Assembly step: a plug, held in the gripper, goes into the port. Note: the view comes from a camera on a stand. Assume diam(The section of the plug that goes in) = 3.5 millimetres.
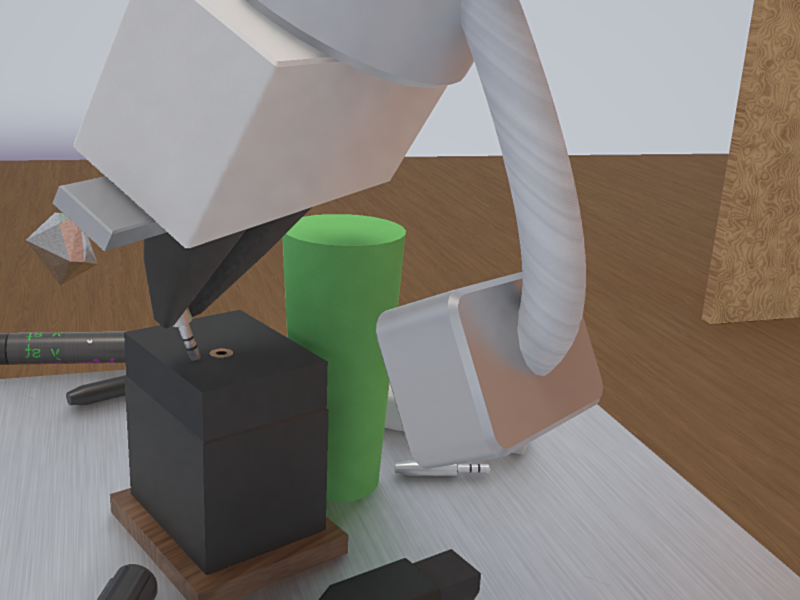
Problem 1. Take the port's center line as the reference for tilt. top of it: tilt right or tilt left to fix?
right
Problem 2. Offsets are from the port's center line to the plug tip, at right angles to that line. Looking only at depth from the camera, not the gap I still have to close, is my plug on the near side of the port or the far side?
It's on the near side.
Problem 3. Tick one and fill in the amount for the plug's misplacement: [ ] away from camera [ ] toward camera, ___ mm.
Toward camera, 5.8 mm
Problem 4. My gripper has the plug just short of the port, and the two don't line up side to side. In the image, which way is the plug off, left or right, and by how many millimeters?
Left, 8.1 mm
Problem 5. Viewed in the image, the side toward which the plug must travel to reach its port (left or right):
Right
